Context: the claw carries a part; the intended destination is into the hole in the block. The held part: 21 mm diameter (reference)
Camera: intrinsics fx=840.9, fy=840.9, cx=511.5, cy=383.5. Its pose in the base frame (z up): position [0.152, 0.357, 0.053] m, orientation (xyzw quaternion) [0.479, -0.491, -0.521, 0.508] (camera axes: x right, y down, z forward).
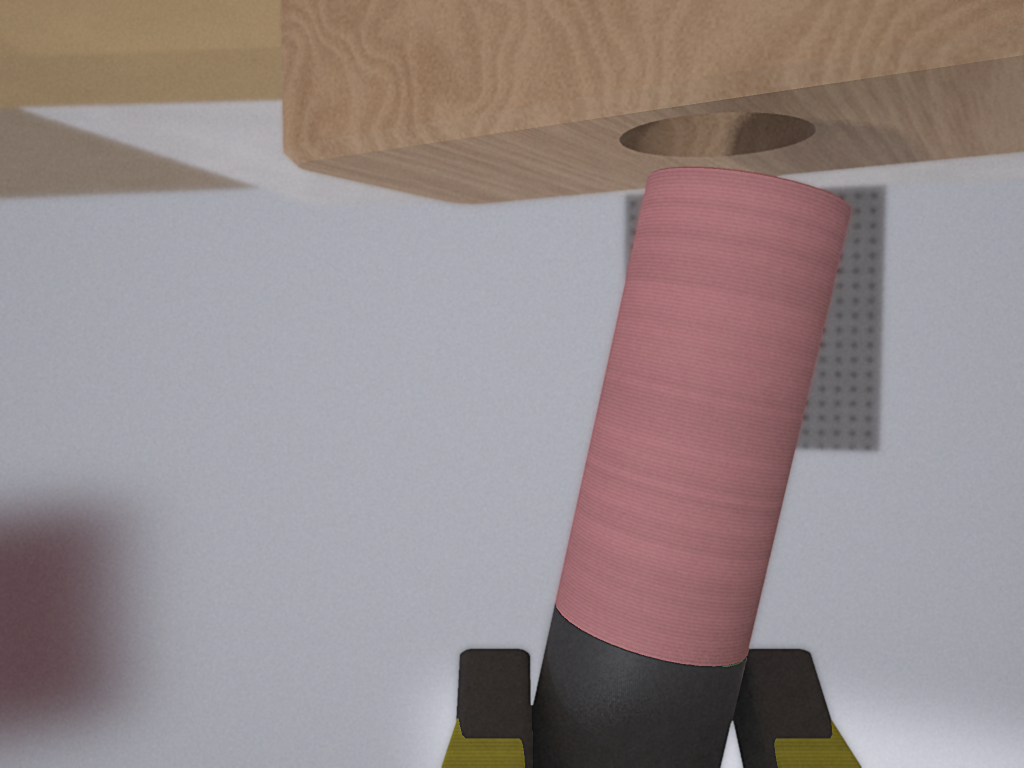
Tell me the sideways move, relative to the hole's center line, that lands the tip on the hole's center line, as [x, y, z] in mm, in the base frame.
[-10.8, 1.1, 0.0]
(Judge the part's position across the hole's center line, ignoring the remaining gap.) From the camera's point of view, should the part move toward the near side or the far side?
Toward the far side.
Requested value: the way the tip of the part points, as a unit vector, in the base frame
[0.00, -0.21, -0.98]
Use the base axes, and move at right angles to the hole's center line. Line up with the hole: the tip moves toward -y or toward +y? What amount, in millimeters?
+y, 1.1 mm
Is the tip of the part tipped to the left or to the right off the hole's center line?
Right
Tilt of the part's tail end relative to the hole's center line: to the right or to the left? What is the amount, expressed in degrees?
Left, 12 deg
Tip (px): (747, 192)
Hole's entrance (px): (715, 137)
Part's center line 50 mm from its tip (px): (643, 649)
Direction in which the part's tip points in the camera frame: [0.21, -0.98, -0.06]
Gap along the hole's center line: 8.2 mm
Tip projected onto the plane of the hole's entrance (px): (748, 112)
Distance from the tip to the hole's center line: 10.9 mm
